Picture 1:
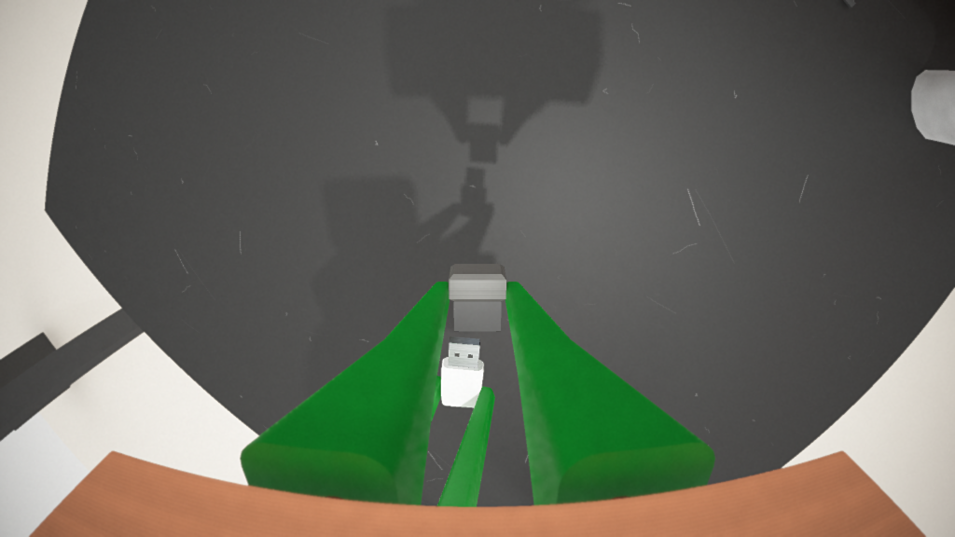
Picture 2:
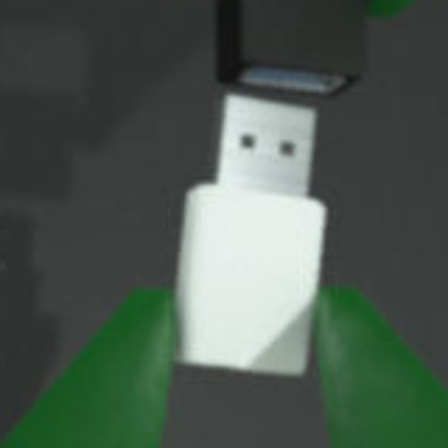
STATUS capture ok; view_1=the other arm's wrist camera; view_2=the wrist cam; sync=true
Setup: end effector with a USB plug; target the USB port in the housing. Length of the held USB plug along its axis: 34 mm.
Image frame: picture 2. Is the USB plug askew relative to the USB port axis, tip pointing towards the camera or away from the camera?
Towards

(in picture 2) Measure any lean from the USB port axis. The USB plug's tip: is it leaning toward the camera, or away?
toward

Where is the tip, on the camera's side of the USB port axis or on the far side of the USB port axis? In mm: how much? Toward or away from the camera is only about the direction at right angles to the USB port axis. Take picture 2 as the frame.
4.9 mm to the camera's side

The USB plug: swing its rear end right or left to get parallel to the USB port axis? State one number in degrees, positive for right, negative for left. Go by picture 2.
+7

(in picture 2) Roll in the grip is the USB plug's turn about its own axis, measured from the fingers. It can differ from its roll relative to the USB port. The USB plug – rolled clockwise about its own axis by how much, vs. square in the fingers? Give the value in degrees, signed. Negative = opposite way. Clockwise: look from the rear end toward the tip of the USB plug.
+18
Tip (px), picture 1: (464,340)
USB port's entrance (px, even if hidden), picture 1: (477,325)
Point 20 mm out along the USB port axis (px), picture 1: (477,367)
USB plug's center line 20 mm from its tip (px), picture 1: (462,378)
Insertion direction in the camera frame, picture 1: [0.00, -0.93, -0.37]
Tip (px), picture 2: (266,104)
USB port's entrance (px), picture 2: (291,80)
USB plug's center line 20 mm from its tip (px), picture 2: (250,259)
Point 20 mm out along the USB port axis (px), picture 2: (294,226)
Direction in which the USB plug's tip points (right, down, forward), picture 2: [0.11, -0.99, 0.11]
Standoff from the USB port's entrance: 5.0 mm
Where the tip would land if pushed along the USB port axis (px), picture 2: (266,68)
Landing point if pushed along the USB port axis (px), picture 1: (464,329)

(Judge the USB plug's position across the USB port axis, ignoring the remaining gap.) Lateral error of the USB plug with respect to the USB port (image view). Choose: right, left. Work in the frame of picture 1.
Left

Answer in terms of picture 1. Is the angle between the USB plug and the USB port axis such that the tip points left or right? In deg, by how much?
4° right

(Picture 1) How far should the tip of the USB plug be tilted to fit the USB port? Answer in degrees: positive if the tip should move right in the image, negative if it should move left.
-4°
